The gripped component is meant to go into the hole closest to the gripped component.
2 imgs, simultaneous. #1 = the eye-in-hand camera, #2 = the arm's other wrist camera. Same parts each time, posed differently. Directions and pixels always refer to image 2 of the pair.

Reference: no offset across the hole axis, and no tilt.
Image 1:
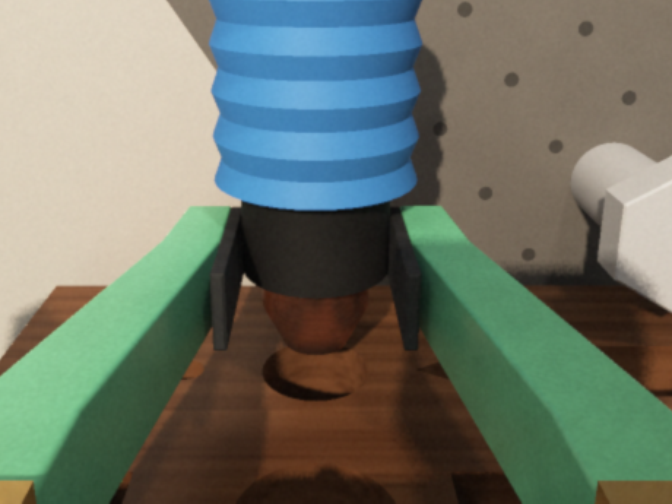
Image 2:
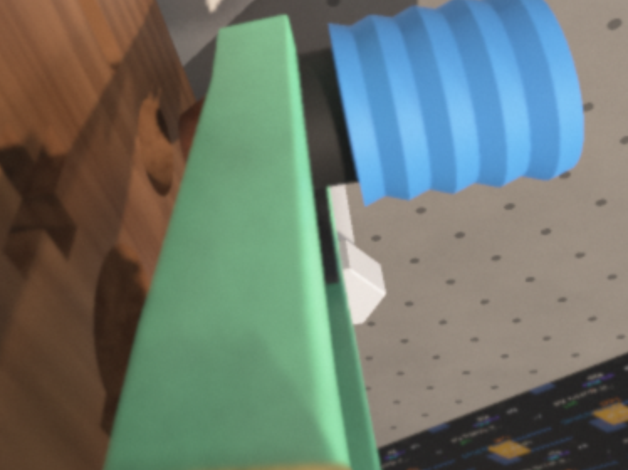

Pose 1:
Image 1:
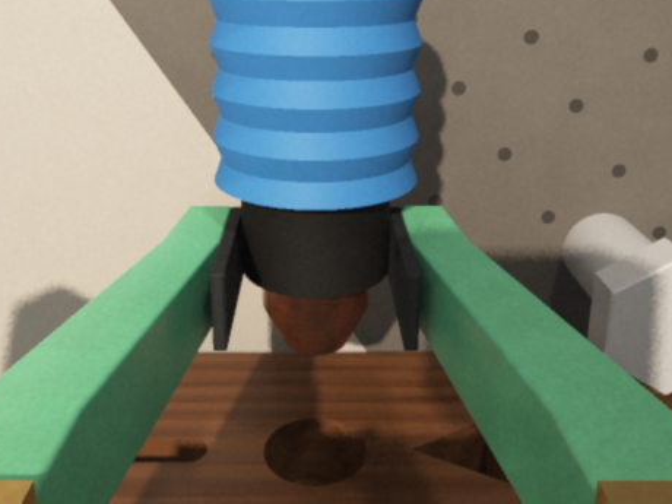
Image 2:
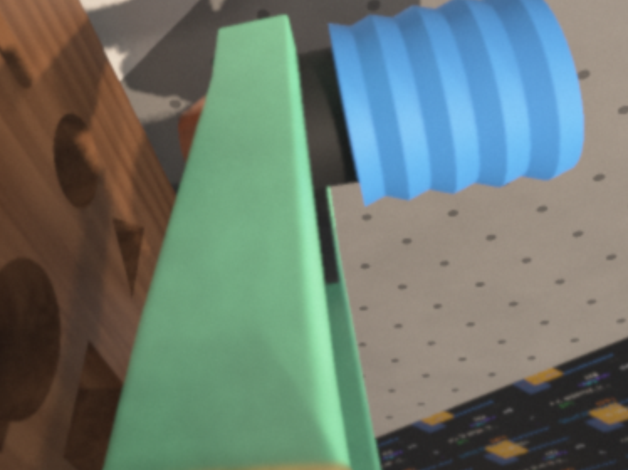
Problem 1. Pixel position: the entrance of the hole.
x=77, y=160
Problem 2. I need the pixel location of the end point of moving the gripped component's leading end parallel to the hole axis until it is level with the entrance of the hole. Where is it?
x=77, y=161
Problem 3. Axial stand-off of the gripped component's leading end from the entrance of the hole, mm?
27.8 mm
